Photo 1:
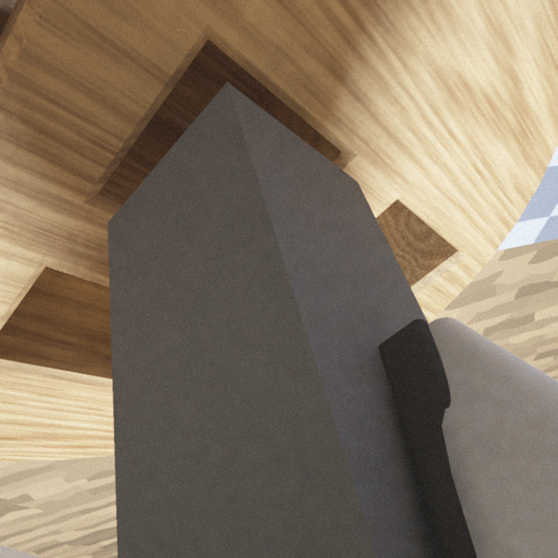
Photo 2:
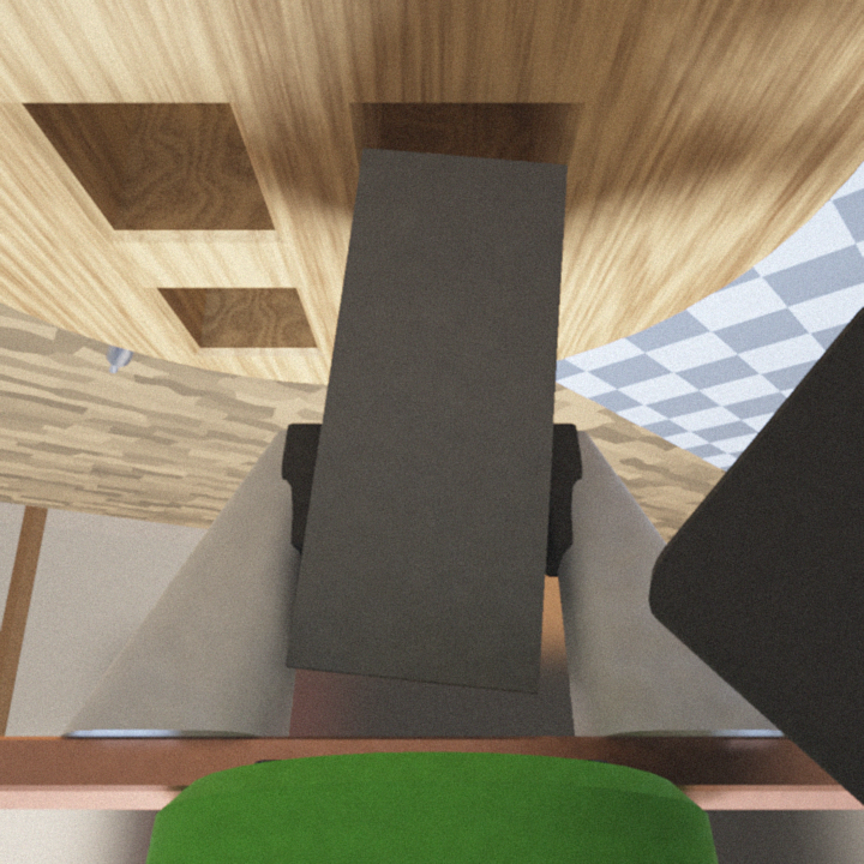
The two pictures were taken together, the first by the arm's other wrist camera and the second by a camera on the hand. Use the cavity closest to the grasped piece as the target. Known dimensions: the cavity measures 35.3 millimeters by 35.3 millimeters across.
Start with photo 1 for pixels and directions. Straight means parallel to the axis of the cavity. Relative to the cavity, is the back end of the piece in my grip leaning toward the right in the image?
No
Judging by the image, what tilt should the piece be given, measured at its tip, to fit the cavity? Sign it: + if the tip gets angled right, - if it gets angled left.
-3°
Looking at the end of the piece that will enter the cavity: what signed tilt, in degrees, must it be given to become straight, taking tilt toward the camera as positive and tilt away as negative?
-6°
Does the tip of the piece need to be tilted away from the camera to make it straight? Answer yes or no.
yes
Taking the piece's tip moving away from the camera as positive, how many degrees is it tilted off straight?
-6°
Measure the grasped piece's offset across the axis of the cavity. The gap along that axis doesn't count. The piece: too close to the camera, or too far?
Too far
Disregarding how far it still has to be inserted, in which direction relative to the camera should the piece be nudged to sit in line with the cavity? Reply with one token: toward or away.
toward
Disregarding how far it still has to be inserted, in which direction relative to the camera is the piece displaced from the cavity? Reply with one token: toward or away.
away
